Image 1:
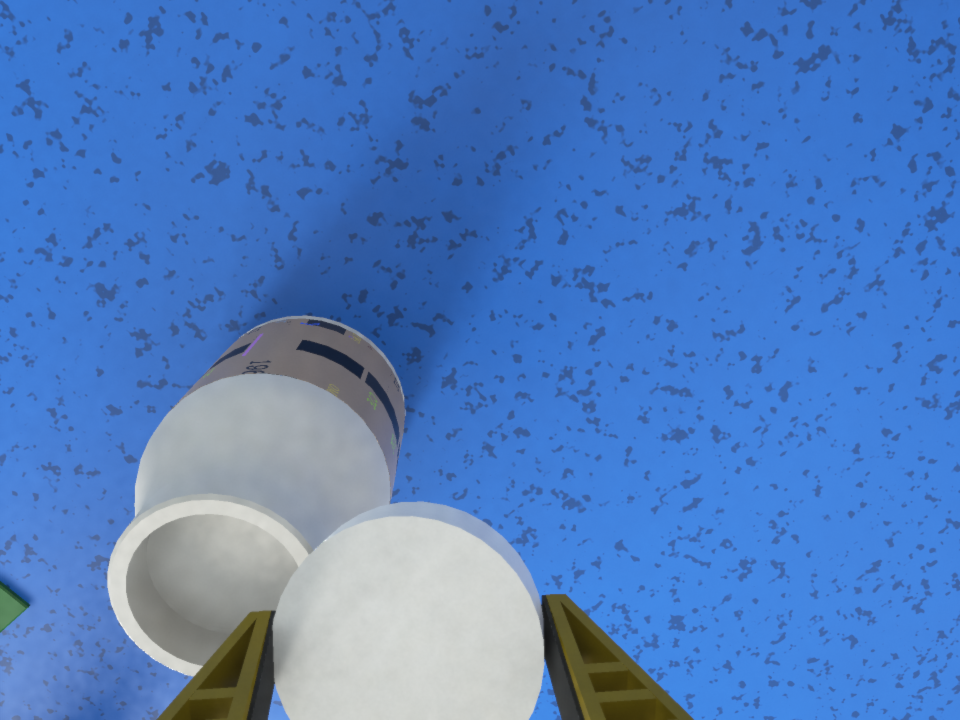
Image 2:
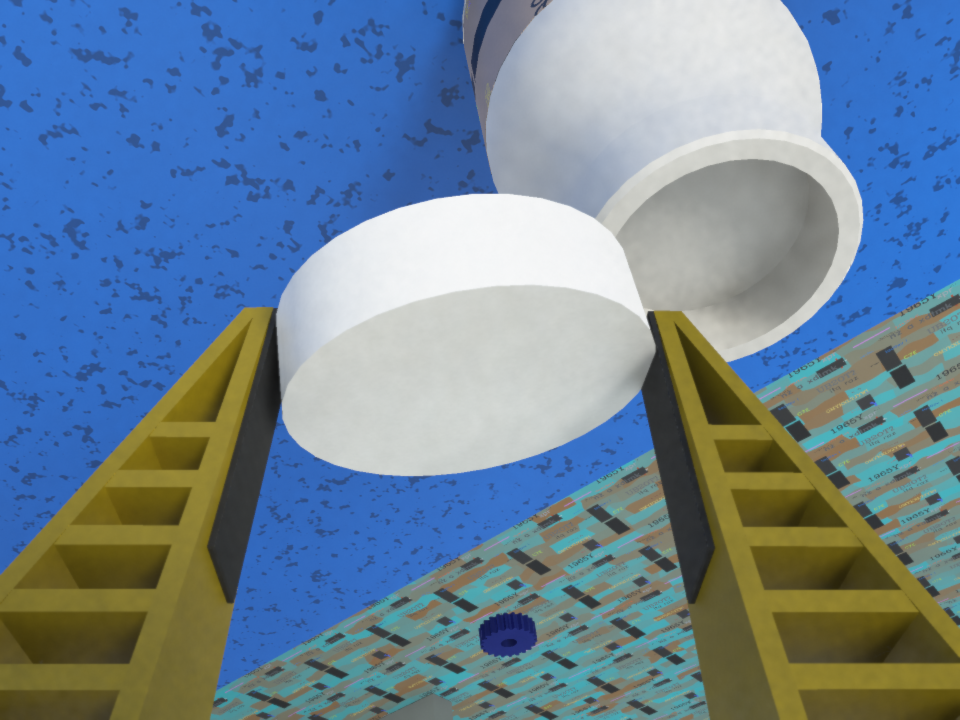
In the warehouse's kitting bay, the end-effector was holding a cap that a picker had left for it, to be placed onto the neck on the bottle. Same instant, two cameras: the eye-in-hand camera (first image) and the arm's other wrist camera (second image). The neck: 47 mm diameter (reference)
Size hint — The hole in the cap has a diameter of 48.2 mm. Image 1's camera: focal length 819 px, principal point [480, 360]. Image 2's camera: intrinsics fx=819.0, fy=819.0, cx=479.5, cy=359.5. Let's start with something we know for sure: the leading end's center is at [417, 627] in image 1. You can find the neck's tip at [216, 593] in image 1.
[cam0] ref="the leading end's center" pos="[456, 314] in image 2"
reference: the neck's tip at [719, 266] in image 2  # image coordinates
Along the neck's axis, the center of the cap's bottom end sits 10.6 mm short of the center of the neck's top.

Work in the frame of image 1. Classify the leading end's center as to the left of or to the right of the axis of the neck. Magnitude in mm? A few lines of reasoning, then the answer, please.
Leading end at [417, 627], neck at [216, 593]
Gap along the axis ≈ 10.6 mm
Pushed straight on, it lands at [419, 597]
Its miss has a component of 196.3 px to the right
Scale that way ≈ 4.65 px/mm
Offset = 196.3 / 4.65 = 42.2 mm
Answer: Right, 42.2 mm
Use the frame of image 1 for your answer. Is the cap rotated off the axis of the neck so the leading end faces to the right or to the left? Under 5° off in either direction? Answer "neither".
Right
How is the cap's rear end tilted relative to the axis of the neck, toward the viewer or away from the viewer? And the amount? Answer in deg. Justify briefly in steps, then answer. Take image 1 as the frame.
Leading end at [417, 627]
10 mm back along its center line: [409, 645]
If it were straight, that would be at [414, 659]
The difference has a component of 10.8 px toward the viewer
At about 4.41 px/mm, that's 10.8 / 4.41 = 2.4 mm
Its rear end leans asin(2.4 / 10) = 14° that way, so its leading end points away from the viewer
Answer: Toward, 14°
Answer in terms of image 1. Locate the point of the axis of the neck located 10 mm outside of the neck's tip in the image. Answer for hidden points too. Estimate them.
[202, 622]
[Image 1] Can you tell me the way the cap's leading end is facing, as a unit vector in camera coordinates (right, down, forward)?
[0.07, -0.02, 1.00]
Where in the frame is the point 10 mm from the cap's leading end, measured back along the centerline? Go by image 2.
[467, 372]
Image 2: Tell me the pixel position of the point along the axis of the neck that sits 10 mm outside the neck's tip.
[740, 304]
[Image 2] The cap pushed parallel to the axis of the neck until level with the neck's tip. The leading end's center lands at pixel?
[451, 272]
